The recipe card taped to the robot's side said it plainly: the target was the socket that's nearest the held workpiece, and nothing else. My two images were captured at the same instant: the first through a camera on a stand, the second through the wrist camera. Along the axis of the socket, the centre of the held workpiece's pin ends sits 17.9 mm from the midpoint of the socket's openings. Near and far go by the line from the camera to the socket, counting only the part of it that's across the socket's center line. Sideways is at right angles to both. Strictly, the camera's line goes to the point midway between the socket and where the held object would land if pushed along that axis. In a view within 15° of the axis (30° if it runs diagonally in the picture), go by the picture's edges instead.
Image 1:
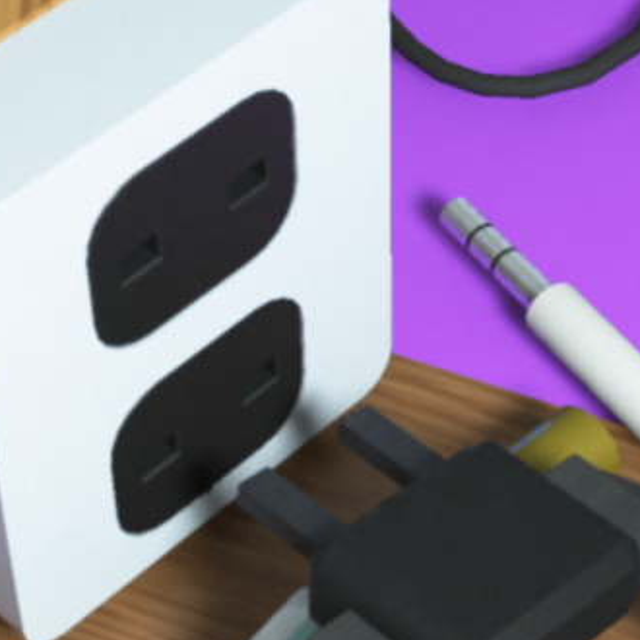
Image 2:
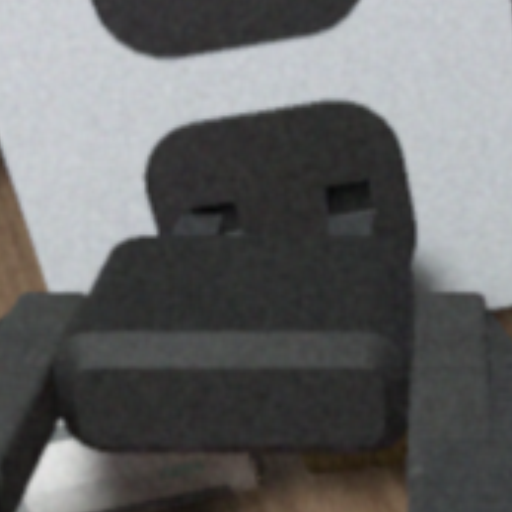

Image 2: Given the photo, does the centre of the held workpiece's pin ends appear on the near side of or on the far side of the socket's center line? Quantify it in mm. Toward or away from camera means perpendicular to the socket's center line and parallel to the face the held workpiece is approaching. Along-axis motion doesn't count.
5.0 mm to the near side
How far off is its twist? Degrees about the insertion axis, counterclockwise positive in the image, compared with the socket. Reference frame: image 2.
-10
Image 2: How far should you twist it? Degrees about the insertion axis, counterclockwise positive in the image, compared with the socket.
+10
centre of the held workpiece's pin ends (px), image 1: [300, 451]
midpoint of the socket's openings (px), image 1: [211, 417]
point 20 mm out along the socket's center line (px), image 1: [301, 485]
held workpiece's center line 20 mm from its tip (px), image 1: [396, 522]
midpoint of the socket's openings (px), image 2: [282, 210]
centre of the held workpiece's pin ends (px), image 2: [277, 226]
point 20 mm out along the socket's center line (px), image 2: [268, 262]
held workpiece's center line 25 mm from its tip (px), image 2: [257, 301]
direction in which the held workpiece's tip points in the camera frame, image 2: [0.00, -0.46, 0.89]
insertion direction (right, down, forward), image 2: [0.00, -0.46, 0.89]
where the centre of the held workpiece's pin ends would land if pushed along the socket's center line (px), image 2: [289, 182]
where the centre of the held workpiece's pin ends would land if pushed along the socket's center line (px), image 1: [219, 391]
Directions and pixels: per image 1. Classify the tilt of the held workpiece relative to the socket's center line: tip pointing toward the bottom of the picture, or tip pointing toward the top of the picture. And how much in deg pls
0°
